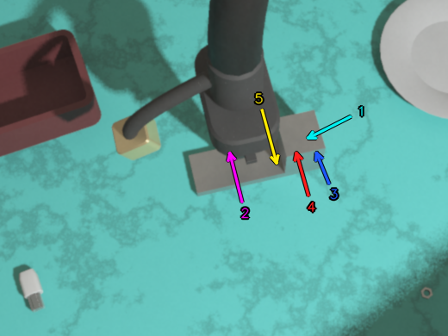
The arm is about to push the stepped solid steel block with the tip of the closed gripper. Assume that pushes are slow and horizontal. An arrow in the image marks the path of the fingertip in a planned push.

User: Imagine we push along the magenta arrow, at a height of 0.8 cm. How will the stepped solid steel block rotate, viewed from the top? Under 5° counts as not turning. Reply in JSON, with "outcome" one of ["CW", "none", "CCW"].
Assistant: {"outcome": "CW"}
